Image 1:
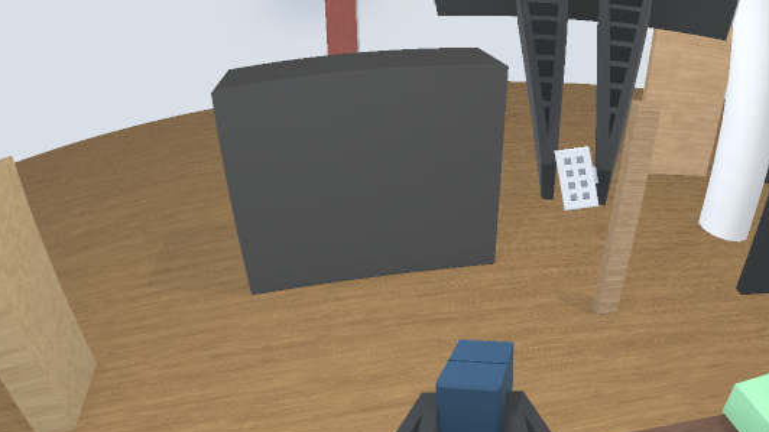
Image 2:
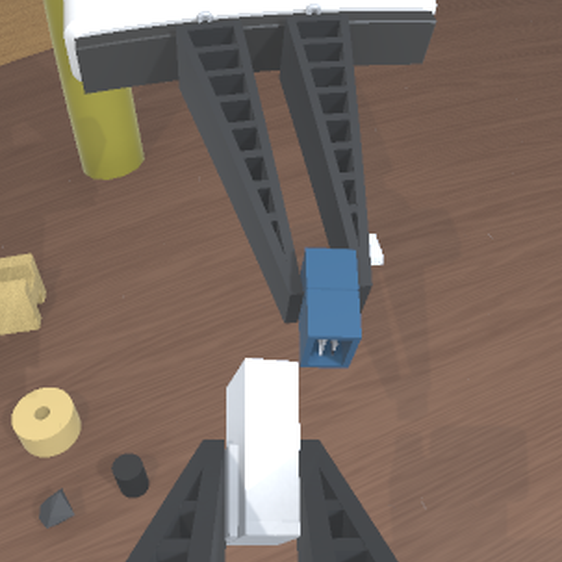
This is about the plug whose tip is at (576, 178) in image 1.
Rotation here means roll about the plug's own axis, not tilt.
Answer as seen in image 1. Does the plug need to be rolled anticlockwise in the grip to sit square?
no
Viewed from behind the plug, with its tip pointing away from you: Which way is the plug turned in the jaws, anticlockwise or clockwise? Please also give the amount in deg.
clockwise, 14°
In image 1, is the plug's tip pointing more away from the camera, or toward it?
toward
